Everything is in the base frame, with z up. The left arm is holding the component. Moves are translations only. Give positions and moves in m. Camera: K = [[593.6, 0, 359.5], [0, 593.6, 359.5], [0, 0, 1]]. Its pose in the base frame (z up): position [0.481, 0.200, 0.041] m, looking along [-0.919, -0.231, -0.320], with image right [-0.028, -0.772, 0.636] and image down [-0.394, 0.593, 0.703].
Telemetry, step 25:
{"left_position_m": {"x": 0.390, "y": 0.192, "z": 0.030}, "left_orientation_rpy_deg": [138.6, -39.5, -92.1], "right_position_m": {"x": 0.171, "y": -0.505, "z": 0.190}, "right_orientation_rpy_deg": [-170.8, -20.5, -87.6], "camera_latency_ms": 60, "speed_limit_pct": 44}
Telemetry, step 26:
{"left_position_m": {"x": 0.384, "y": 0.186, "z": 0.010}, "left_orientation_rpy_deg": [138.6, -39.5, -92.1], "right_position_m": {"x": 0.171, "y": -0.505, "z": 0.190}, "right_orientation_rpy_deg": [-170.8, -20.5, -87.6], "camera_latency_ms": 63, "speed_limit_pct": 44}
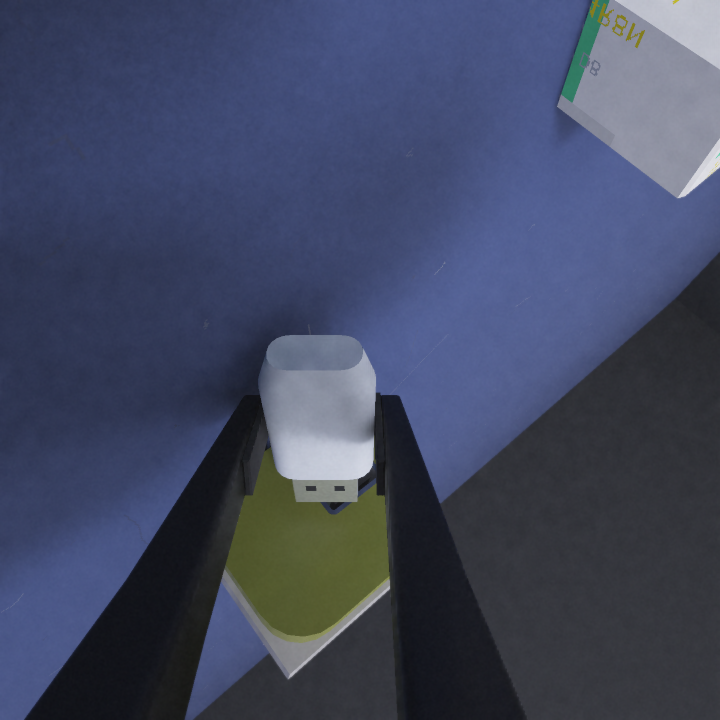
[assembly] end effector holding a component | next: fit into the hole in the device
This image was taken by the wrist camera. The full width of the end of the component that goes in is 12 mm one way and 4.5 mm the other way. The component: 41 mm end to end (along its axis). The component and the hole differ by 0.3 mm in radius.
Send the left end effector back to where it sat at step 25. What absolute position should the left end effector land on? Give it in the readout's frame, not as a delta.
{"x": 0.390, "y": 0.192, "z": 0.030}
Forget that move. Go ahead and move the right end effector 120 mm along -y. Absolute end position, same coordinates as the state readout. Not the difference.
{"x": 0.171, "y": -0.625, "z": 0.190}
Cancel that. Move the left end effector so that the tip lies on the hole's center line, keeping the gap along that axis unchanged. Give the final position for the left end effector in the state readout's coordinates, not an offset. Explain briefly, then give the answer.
Now at {"x": 0.384, "y": 0.186, "z": 0.010}
Move by {"x": -0.001, "y": -0.006, "z": 0.000}
x: 0.384 - 0.001 = 0.383
y: 0.186 - 0.006 = 0.180
z: 0.010 + 0.000 = 0.010
So: {"x": 0.383, "y": 0.180, "z": 0.010}
